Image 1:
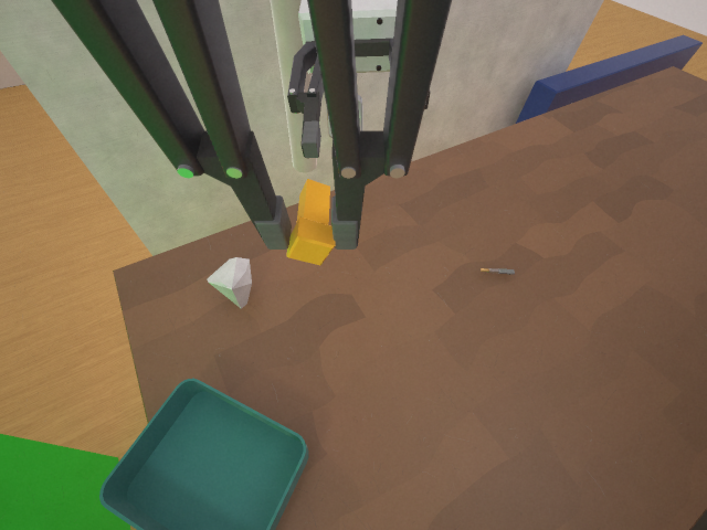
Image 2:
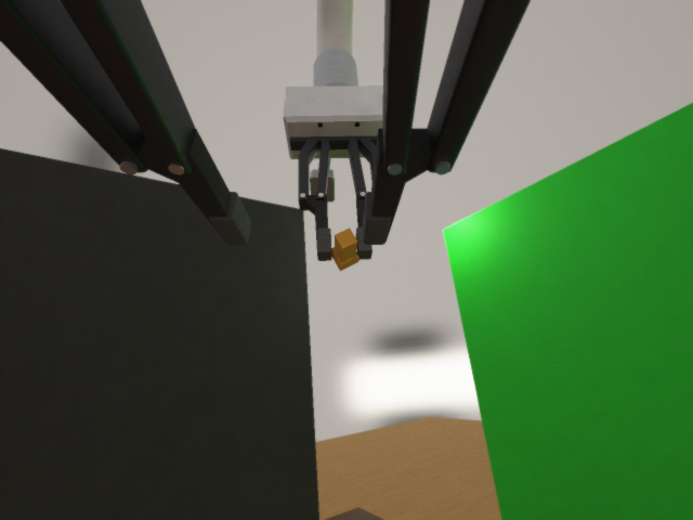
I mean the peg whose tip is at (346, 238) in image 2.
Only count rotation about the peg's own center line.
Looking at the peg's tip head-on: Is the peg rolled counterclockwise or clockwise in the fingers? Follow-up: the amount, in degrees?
25° counterclockwise
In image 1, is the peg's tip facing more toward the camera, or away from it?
Away
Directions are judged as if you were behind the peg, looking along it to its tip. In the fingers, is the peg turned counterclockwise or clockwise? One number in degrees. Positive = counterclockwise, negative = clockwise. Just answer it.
-25
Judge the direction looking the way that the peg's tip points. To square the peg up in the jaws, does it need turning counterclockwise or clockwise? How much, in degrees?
25° counterclockwise
